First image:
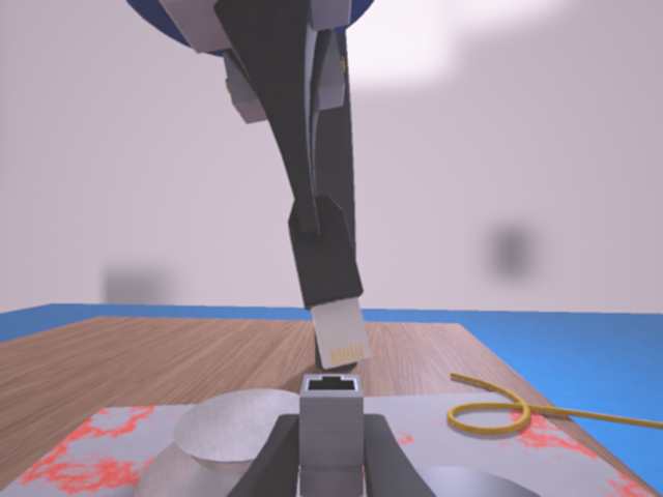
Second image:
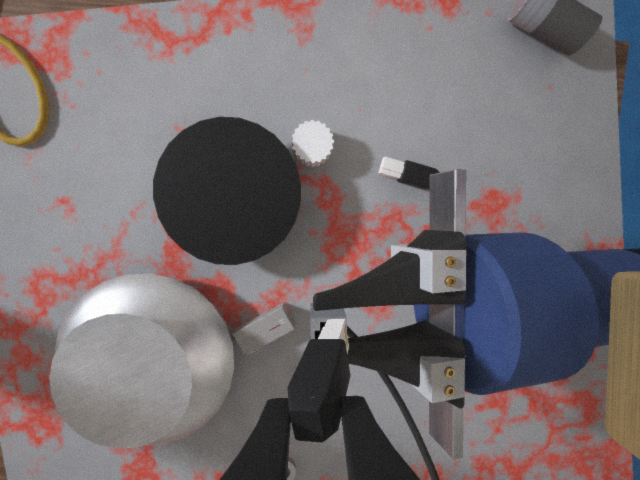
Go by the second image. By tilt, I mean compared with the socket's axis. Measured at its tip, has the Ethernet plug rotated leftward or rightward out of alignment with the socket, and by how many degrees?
Rightward, 17°

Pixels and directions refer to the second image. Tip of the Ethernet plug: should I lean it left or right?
Left.

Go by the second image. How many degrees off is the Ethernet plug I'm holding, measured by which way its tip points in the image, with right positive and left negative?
17°

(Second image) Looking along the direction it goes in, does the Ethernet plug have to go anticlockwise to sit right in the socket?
No

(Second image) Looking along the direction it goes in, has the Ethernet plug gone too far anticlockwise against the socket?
Yes

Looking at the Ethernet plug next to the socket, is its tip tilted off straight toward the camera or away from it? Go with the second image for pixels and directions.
Its tip is tilted off toward the camera.

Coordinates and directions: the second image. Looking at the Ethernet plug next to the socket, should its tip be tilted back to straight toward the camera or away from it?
Its tip should be tilted back away from the camera.

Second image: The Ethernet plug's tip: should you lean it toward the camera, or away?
away

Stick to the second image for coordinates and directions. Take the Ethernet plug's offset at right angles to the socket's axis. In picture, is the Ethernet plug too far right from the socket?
Yes

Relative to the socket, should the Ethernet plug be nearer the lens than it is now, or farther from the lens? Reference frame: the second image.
Farther

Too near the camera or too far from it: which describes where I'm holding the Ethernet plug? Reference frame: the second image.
Too near the camera.
